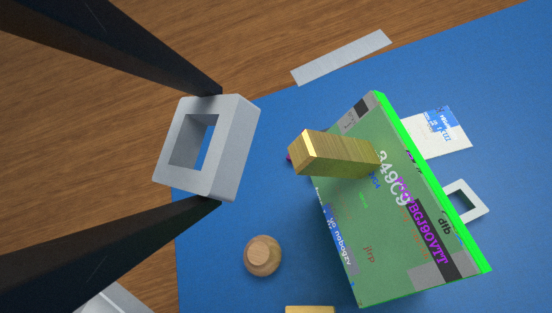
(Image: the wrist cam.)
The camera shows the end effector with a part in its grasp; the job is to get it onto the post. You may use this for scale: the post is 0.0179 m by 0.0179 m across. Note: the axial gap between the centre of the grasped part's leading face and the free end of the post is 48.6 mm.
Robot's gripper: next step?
Tilt the part's back end 14° toward the bottom of the picture and 15° away from the viewer, pivoting on its leading end. Roll it 35° anticlockwise, as seen from its back end. Shift the part 4.0 mm toward the top of the picture and 4.3 mm away from the viewer. Then push it straight on.
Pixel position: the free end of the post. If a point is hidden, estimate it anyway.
[298, 151]
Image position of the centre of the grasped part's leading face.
[216, 150]
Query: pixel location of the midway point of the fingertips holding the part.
[213, 146]
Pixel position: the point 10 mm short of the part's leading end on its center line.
[197, 142]
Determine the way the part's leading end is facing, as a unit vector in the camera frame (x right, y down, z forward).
[0.58, 0.31, 0.75]
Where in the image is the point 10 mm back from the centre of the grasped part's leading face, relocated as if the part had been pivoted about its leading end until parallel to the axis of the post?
[193, 148]
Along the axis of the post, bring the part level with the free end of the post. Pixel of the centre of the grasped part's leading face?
[302, 159]
